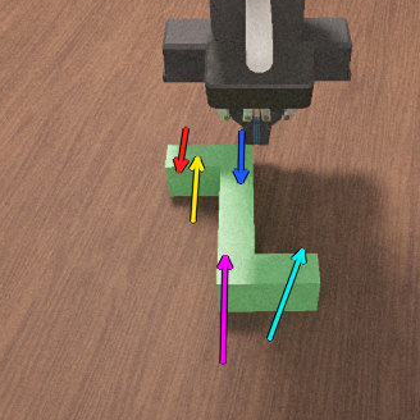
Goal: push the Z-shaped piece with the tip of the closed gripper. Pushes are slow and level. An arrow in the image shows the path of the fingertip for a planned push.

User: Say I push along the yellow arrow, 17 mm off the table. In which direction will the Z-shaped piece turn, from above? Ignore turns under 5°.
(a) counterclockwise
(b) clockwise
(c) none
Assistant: b
